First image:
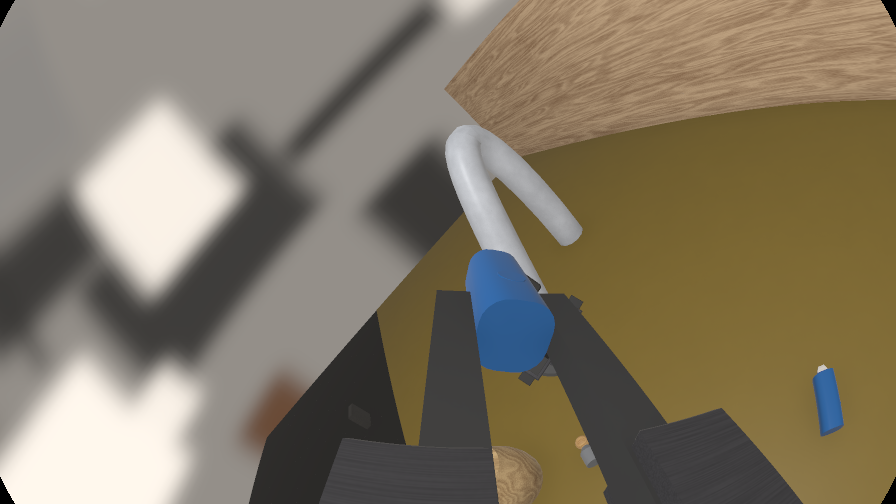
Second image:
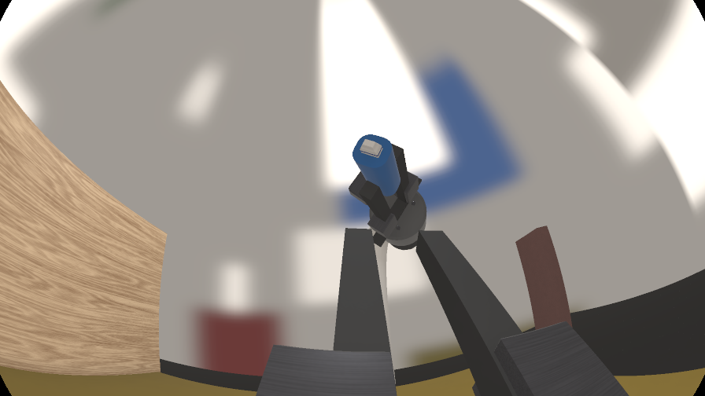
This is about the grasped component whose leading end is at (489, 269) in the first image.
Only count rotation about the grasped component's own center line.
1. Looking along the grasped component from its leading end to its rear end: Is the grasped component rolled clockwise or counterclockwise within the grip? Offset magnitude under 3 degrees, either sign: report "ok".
Counterclockwise

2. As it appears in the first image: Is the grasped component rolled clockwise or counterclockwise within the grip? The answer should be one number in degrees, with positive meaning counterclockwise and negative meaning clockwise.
-7.8

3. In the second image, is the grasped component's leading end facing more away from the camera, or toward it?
Toward
